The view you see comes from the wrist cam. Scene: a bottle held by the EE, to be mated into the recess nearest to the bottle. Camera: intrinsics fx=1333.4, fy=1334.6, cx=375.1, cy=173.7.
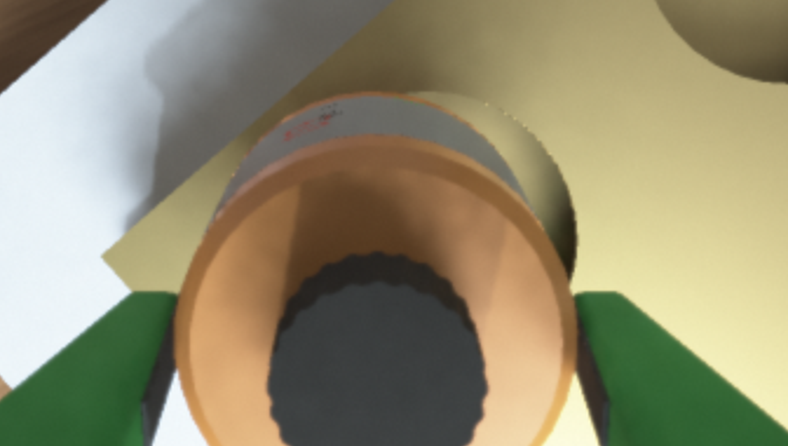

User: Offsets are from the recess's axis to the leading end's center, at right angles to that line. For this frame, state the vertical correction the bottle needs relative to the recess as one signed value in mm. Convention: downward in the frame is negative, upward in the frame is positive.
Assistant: -2.4 mm
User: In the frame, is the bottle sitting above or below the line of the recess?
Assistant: Above
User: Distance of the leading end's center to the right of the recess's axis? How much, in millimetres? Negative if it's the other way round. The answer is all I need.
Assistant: -8.9
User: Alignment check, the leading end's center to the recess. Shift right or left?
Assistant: right
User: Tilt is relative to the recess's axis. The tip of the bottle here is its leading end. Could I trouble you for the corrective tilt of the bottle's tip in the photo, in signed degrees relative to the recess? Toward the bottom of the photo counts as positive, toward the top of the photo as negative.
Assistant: +6.6°
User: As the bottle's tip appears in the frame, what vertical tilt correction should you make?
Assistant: Tip tilted down
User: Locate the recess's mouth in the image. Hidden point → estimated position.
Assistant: (428, 241)
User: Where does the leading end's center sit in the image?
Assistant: (373, 244)
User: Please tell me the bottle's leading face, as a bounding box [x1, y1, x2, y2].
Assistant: [231, 104, 515, 379]
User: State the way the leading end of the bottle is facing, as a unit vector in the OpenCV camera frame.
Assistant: [-0.01, -0.20, 0.98]
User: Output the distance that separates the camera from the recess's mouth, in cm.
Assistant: 21.4 cm
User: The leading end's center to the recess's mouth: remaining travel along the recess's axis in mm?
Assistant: Hard to tell from nearly end-on: probably 6 to 29 mm. A look from the side would help.
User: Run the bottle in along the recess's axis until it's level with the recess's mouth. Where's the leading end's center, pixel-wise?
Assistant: (372, 226)
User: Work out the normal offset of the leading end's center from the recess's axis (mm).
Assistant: 9.2
